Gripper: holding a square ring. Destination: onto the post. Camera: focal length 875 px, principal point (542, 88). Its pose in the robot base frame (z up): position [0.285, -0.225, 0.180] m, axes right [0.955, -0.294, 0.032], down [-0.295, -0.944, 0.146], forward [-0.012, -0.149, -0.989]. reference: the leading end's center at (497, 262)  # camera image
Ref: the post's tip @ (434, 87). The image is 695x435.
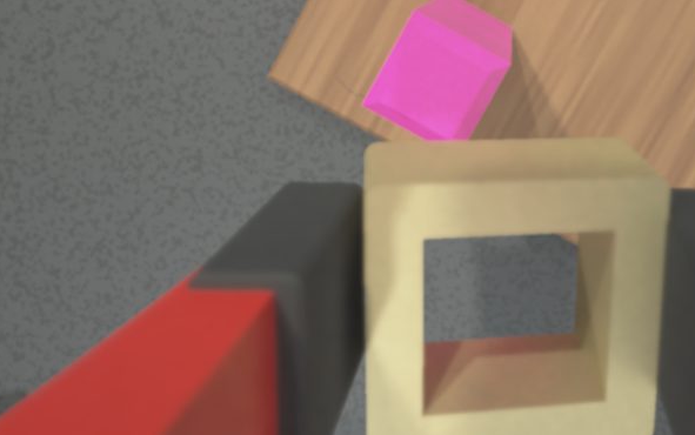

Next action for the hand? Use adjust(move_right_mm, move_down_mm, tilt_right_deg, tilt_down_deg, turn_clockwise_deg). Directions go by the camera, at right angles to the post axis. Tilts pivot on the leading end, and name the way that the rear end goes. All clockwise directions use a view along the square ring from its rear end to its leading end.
adjust(-8.1, -15.7, -9, -5, 28)
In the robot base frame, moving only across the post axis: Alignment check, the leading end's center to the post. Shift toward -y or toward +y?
+y
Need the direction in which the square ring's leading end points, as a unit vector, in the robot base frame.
[-0.13, 0.13, -0.98]
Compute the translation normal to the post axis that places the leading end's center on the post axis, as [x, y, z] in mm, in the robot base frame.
[-3.2, 17.4, 0.0]
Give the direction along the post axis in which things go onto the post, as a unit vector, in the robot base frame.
[0.00, 0.00, -1.00]
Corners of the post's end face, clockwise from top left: (418, 32), (489, 72), (450, 140), (380, 102)
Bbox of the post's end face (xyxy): [380, 32, 489, 140]
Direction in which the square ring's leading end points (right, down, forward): [-0.19, -0.22, 0.96]
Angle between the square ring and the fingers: 10°
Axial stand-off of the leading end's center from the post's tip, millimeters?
Hard to tell when looking along the axis: roughly 16 to 28 mm. A look from the side would help.
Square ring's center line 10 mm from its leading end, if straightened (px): (495, 299)
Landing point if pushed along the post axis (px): (500, 207)
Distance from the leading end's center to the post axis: 17.7 mm
